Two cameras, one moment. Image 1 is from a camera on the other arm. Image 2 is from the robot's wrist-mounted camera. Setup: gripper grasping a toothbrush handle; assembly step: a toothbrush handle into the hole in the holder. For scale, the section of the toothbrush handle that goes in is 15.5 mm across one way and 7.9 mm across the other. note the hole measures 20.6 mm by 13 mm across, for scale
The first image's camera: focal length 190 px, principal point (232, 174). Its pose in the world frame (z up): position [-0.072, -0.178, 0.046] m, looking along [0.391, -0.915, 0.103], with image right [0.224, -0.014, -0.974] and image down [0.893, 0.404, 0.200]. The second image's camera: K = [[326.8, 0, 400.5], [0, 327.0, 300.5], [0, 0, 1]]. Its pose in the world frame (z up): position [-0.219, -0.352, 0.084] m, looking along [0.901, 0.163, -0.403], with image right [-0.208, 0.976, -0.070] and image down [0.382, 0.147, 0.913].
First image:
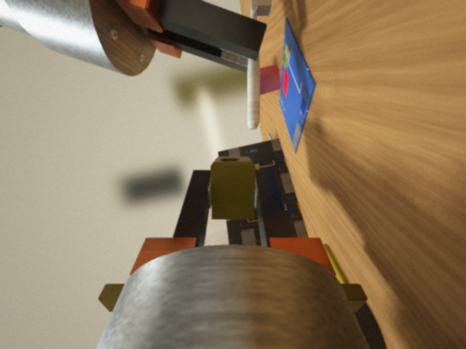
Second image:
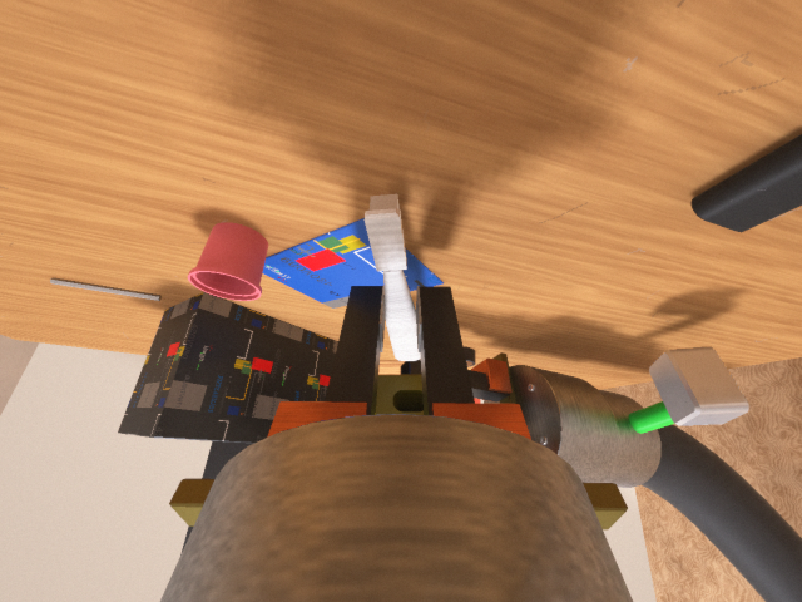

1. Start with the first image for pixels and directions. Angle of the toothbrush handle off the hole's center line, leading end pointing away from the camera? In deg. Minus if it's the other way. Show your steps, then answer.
Leading end at (253, 128)
50 mm back along its center line: (253, 54)
If it were straight, that would be at (255, 49)
The difference has a component of 3.6 px further from the camera
At about 0.66 px/mm, that's 3.6 / 0.66 = 5.5 mm
Its tail end leans asin(5.5 / 50) = 6° that way, so its leading end points nearer to the camera
Final answer: -6

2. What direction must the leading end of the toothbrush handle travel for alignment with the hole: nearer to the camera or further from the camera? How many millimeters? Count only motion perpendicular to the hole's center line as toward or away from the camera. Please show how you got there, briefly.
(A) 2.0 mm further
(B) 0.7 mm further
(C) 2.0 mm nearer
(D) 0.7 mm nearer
The first image: leading end at (253, 128), hole at (229, 159)
The second image: leading end at (409, 357), hole at (410, 400)
Let g be the gap along the axis, d the offset away from the first image's camera, and s the offset to the right in the first image
s ≈ 16.7 mm
In the first image it looks 21.6 mm out along the axis: 0.99 g + 0.12 d - 0.01 s = 21.6
In the second image it looks -2.8 mm across the axis (right is positive): -1.0 d - 0.05 s = -2.8
Solving: g = 21.7 mm, d = 2.0 mm
Final answer: C

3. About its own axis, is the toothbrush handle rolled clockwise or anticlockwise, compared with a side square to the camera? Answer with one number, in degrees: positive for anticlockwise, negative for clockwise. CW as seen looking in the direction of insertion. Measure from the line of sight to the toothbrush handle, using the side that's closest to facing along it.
6

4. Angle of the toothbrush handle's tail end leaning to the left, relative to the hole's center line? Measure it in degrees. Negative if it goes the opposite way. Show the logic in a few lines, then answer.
Leading end at (253, 128)
50 mm back along its center line: (253, 54)
If it were straight, that would be at (255, 49)
The difference has a component of 0.9 px to the left
At about 1.51 px/mm, that's 0.9 / 1.51 = 0.6 mm
Its tail end leans asin(0.6 / 50) = 1° that way, so its leading end points to the right
Final answer: 1

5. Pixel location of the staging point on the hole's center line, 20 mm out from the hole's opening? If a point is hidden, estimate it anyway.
(229, 131)

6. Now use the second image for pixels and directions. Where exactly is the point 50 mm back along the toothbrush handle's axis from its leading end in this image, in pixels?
(399, 305)

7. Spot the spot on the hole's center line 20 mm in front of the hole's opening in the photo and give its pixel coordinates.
(411, 387)

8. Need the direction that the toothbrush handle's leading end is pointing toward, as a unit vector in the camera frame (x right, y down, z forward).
[0.10, 0.58, 0.81]

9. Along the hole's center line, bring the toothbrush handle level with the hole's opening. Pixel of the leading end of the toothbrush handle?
(408, 373)

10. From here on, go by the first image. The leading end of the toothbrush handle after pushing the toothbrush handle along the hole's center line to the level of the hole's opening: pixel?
(252, 159)

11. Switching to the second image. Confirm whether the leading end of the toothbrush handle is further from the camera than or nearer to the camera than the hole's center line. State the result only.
Further
